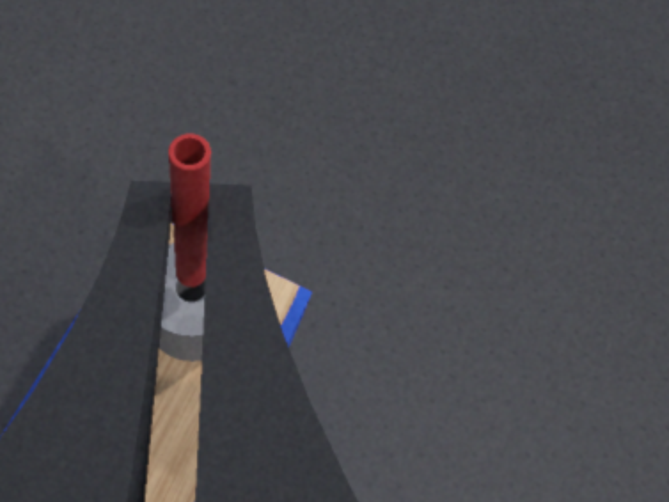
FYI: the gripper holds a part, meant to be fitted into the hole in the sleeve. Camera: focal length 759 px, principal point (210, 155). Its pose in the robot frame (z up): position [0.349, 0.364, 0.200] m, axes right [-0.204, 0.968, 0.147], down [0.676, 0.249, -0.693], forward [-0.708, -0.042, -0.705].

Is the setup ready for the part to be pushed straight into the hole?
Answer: Yes. It's lined up and straight, so push it straight in.
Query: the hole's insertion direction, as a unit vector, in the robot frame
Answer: [-0.28, 0.07, -0.96]
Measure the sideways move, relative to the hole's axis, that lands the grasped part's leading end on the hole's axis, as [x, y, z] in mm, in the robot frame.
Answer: [0.2, 0.1, 0.0]
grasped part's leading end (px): (190, 272)
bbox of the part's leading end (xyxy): [175, 257, 206, 286]
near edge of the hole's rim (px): (191, 301)
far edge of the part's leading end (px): (190, 257)
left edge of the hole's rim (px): (175, 286)
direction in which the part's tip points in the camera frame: [-0.02, 0.50, 0.87]
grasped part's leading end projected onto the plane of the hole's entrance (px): (191, 285)
